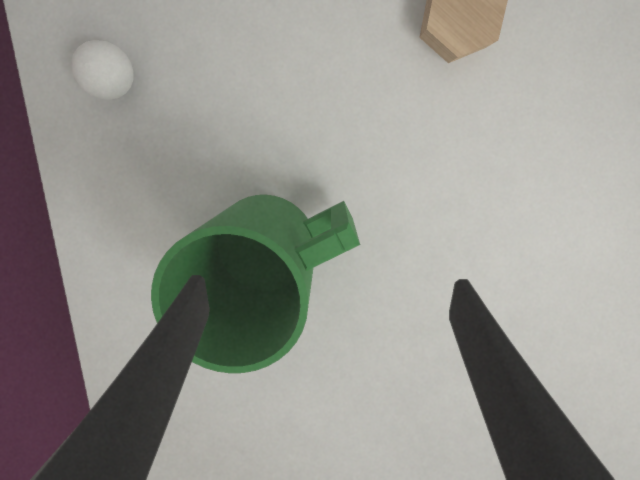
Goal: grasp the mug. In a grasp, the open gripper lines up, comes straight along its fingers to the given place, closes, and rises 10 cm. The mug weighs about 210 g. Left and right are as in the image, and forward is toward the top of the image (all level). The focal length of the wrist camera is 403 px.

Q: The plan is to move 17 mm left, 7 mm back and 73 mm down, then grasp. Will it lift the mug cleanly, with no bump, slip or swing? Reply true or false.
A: true

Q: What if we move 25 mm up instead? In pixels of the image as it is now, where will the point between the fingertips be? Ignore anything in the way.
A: (328, 333)

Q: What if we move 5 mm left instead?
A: (313, 296)
